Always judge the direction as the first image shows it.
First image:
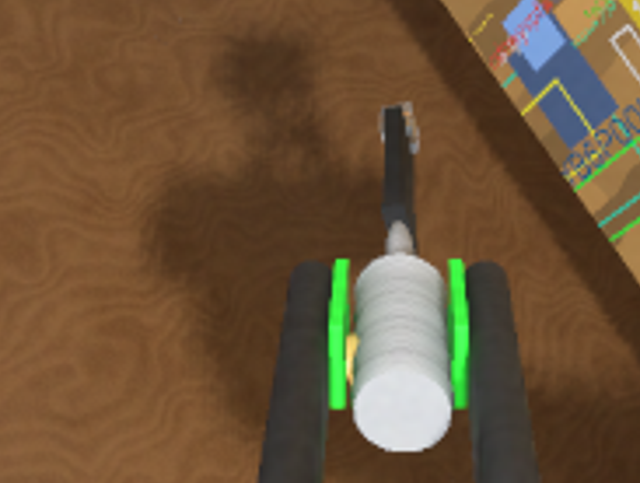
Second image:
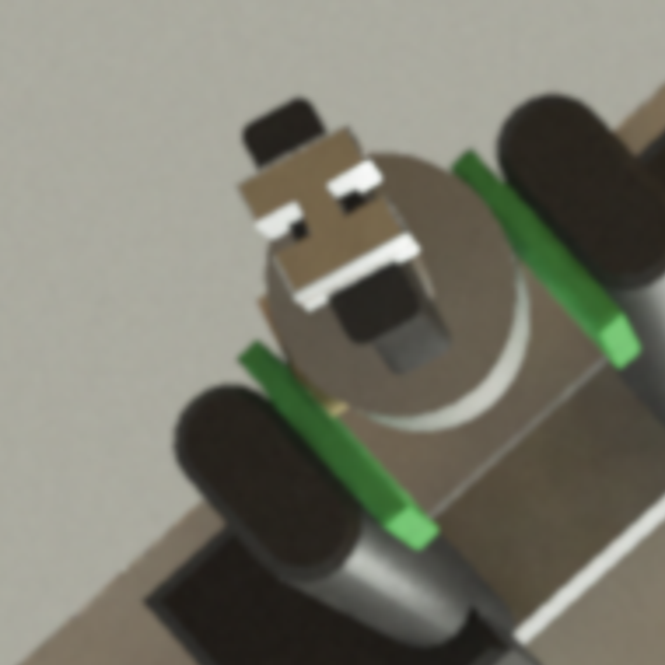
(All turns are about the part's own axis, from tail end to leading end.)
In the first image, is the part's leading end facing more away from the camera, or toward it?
Away
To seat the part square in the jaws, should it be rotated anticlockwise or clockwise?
Clockwise
